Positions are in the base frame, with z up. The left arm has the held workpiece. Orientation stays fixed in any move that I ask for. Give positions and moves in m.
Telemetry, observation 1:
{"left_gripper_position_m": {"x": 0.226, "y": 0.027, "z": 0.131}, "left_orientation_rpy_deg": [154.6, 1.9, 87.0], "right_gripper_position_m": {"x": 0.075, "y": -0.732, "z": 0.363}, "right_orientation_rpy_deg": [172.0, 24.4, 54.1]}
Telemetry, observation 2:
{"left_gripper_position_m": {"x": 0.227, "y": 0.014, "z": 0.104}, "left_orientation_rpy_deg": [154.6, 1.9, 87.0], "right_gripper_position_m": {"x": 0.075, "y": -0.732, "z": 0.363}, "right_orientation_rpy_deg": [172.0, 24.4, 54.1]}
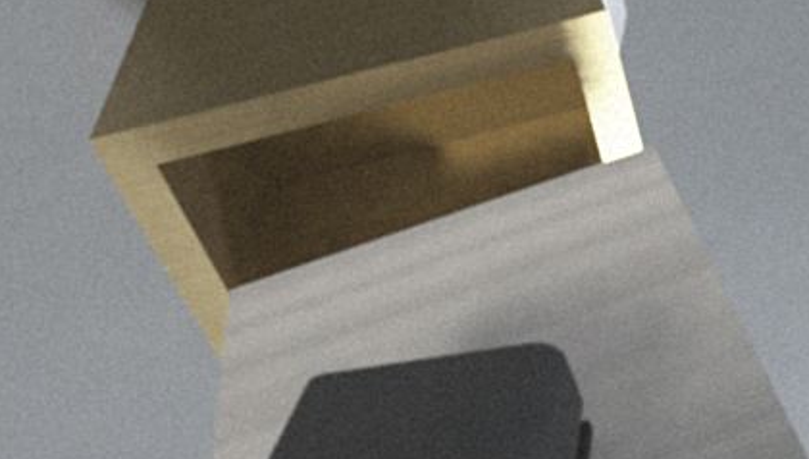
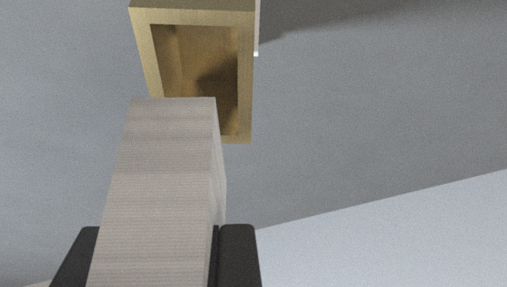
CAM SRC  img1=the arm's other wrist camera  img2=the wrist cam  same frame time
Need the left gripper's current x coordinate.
0.227 m
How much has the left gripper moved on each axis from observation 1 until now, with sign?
{"x": 0.001, "y": -0.013, "z": -0.027}
